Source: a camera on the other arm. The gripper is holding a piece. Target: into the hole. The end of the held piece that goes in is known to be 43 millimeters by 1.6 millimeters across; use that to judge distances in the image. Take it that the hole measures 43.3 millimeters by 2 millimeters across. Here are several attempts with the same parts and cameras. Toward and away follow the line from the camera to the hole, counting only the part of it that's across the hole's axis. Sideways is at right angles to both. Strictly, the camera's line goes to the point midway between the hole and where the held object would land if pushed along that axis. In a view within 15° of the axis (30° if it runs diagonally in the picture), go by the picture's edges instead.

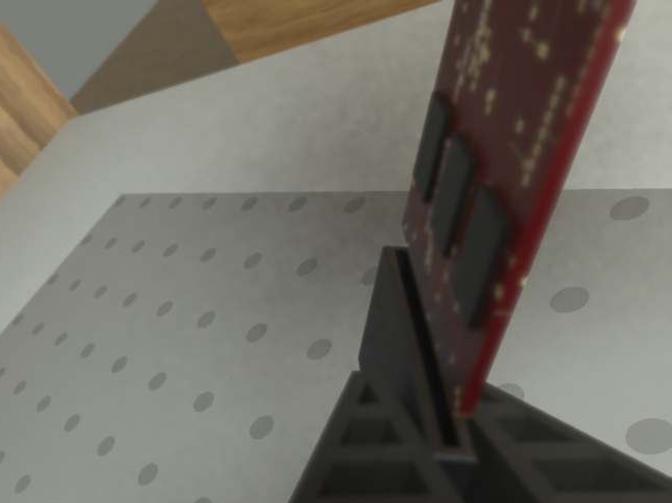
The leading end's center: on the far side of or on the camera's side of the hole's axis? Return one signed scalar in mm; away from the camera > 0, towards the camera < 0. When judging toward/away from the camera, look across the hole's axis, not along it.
0.0
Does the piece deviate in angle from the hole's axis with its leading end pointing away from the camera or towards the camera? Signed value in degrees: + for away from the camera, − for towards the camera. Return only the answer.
0
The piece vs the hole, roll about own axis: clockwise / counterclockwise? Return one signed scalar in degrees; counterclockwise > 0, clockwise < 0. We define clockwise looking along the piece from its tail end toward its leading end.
0
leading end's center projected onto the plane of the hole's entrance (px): [421, 331]

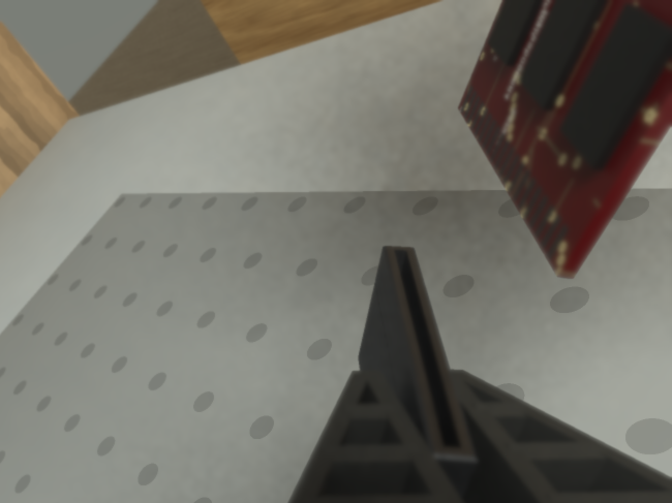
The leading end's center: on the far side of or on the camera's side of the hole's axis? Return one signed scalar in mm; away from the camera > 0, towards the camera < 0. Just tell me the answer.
6.8
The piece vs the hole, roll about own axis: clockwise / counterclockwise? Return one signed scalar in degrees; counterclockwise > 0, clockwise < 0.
2
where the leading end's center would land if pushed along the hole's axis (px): [458, 312]

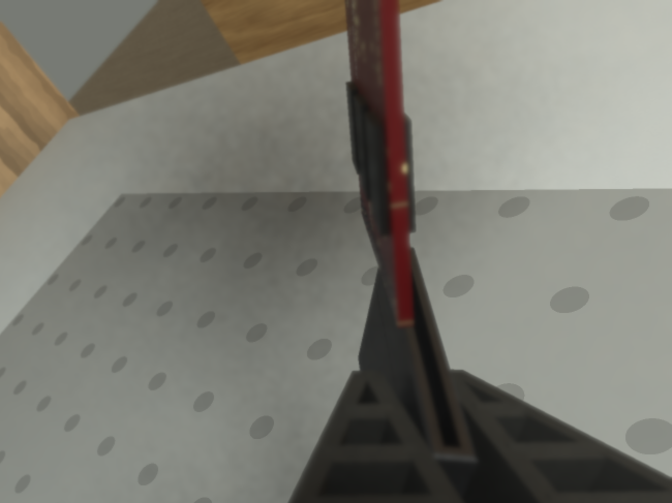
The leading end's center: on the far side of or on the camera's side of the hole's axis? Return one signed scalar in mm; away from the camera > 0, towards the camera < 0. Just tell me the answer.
5.7
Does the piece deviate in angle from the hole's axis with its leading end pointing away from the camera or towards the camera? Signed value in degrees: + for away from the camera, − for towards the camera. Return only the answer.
-7
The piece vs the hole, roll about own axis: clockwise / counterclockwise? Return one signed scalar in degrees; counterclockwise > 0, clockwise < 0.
0
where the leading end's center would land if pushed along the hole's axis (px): [373, 297]

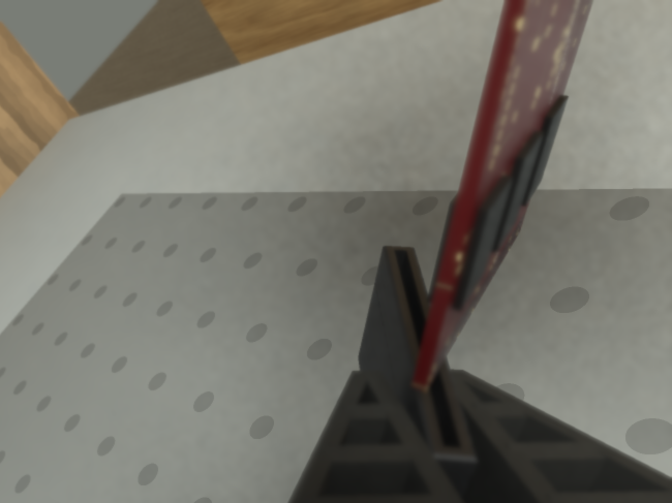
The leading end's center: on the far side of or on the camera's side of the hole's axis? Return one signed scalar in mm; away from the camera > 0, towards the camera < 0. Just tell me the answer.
4.4
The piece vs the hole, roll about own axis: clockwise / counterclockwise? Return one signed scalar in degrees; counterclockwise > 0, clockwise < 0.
-28
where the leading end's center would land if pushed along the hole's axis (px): [464, 323]

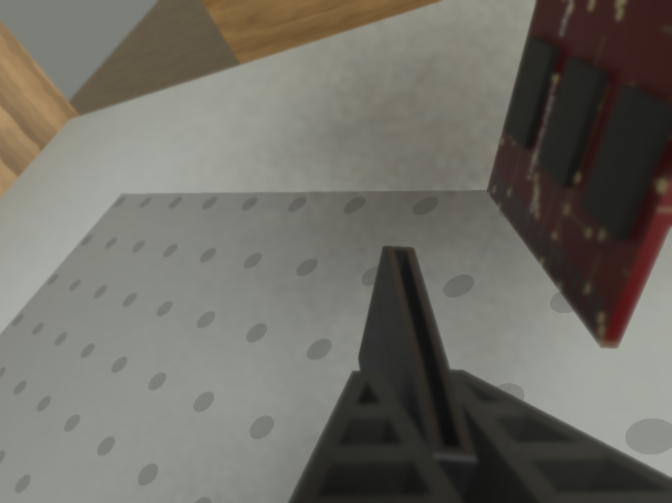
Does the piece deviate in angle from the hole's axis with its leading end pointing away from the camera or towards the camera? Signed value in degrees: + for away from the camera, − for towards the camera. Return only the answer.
-5
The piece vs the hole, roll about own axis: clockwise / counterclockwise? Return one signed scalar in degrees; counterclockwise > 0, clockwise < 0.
0
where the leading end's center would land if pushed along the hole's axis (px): [505, 335]

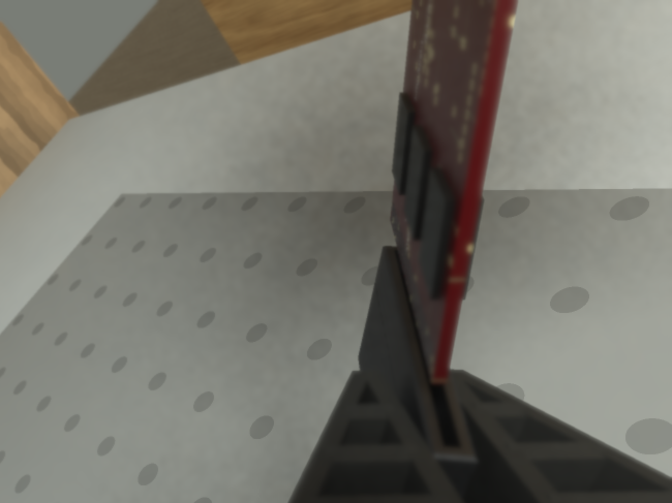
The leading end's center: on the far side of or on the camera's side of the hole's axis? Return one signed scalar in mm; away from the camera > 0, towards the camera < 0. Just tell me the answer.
6.0
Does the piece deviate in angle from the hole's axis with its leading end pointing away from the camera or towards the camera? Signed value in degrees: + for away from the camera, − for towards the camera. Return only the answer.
0
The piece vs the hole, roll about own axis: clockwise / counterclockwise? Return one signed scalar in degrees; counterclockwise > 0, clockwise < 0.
-1
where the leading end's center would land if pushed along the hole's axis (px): [409, 303]
